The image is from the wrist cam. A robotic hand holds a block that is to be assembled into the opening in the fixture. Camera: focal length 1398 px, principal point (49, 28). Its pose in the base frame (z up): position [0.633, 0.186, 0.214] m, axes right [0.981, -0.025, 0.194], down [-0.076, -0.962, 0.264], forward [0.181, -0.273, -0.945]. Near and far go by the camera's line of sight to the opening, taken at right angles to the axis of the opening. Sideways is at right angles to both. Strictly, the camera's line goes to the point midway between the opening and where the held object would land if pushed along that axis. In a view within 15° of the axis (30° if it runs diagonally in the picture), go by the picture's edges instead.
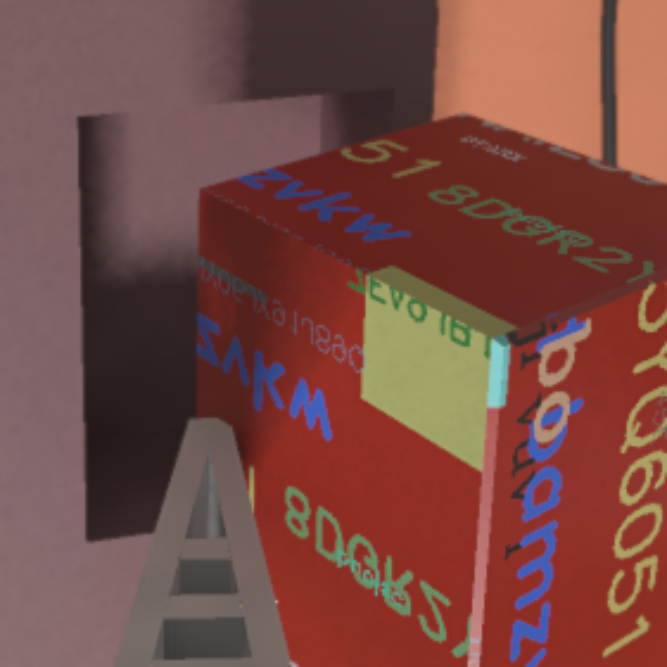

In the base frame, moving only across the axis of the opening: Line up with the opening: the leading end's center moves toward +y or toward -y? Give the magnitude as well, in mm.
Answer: 0 mm
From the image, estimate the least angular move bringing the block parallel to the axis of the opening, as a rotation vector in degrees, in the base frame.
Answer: [0, -21, 0]
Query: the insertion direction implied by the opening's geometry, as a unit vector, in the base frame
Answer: [0.00, 0.00, -1.00]
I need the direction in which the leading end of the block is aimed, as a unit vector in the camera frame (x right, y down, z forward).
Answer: [-0.54, -0.23, 0.81]
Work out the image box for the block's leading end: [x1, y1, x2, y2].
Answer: [195, 117, 455, 648]
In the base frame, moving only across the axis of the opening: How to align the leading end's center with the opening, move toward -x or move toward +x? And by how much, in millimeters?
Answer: -x, 5 mm
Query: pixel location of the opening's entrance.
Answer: (236, 321)
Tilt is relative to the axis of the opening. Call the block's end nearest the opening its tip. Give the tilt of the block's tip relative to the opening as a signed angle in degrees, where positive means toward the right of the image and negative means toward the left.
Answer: -17.4°
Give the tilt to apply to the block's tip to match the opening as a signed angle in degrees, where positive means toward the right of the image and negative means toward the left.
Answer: +17.4°
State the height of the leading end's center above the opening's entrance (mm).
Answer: 16 mm
